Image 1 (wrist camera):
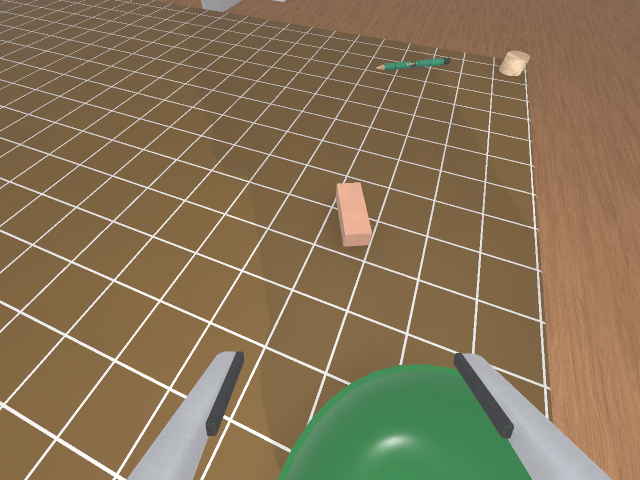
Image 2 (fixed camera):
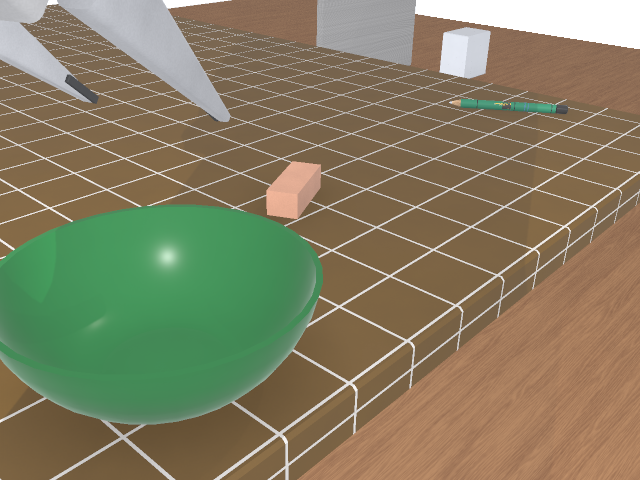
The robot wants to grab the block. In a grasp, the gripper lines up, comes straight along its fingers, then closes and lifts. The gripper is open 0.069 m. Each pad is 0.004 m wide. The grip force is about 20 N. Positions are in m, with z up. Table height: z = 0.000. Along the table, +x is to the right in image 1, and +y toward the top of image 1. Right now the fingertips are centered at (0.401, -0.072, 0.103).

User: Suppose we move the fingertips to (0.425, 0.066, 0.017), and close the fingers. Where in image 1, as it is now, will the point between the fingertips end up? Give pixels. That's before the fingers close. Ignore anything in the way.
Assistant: (356, 204)

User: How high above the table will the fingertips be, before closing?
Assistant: 0.017 m

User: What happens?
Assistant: It's held firmly, and lifts cleanly.
